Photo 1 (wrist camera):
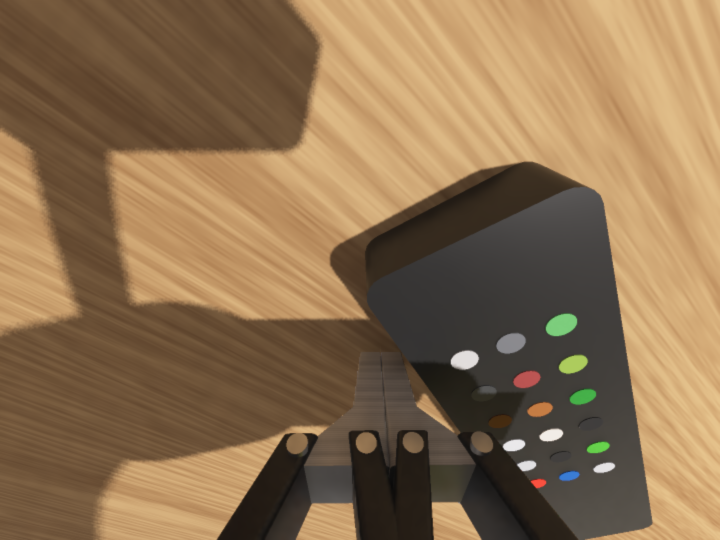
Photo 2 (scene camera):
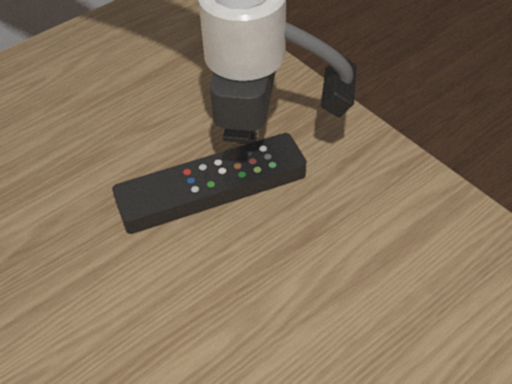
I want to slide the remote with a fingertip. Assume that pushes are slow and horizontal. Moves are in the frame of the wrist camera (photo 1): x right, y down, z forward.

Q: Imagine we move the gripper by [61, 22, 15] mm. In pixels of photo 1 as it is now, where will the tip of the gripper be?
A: [541, 419]

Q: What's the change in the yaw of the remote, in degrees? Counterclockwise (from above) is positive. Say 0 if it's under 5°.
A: -18

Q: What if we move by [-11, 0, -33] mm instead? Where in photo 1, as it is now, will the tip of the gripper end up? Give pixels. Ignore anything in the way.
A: [338, 424]

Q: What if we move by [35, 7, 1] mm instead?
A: [486, 392]
